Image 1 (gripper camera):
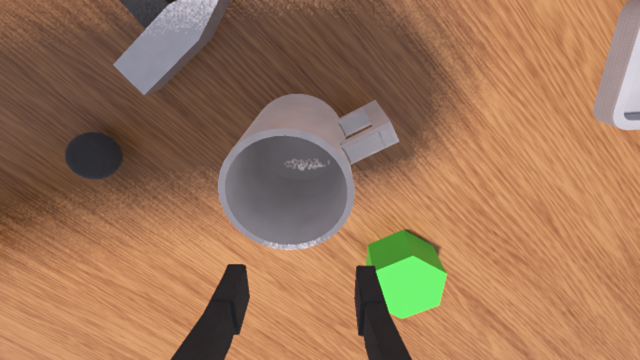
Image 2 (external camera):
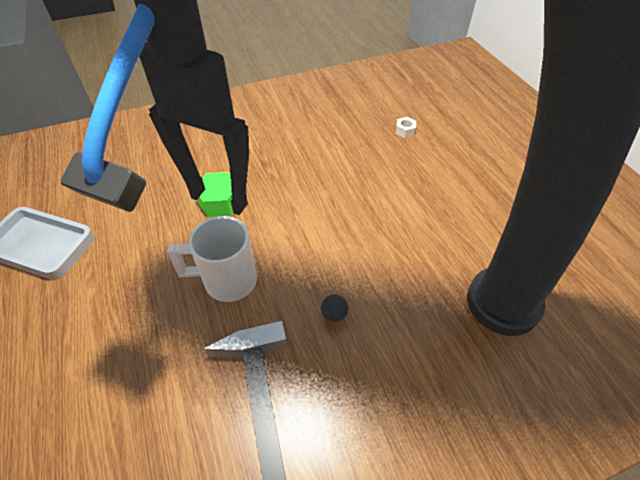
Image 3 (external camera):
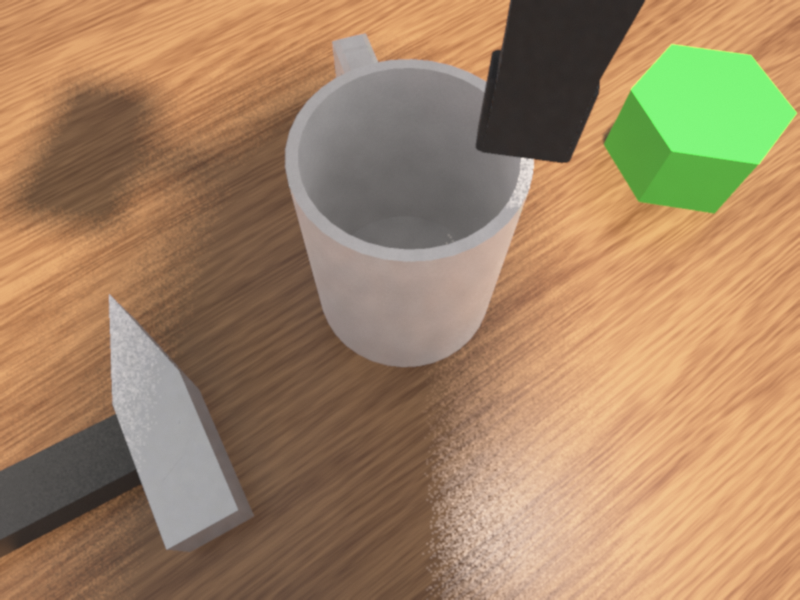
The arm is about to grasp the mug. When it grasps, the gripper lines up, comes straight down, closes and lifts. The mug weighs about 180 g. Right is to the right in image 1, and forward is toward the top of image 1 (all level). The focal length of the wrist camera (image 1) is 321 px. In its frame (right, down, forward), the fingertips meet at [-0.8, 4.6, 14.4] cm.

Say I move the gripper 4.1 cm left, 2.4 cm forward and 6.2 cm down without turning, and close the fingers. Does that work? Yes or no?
Yes
